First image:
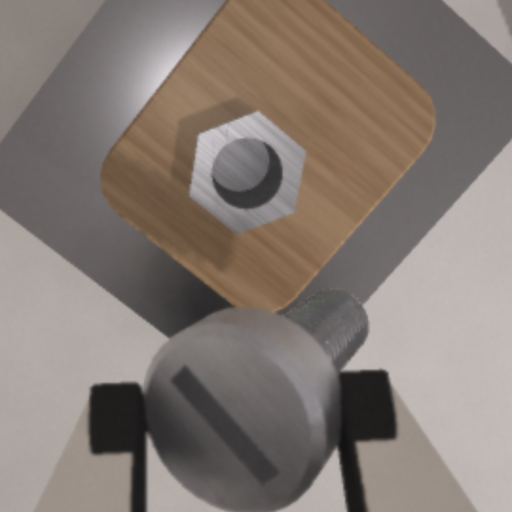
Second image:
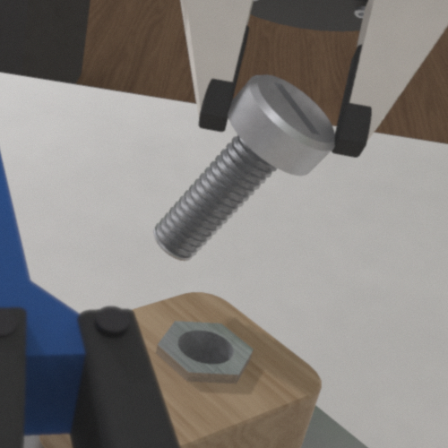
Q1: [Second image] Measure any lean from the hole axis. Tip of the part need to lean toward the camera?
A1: Yes
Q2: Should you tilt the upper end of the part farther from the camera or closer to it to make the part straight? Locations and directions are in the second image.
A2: farther
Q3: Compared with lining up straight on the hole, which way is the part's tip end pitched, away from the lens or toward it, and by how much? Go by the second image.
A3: Away from the lens, 3°
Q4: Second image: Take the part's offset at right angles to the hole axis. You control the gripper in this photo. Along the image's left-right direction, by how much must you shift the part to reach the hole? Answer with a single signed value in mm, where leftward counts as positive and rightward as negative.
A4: -16.6 mm
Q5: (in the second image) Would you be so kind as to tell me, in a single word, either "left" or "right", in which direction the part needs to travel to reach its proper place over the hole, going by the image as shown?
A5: right
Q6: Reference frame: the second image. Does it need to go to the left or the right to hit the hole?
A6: right
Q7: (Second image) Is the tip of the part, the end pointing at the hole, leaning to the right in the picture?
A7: No
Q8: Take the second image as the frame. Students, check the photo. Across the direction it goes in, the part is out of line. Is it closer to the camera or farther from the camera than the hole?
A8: Farther
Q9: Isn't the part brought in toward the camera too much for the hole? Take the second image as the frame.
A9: No
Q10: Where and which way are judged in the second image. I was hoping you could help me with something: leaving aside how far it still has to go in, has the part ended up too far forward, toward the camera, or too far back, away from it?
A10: back
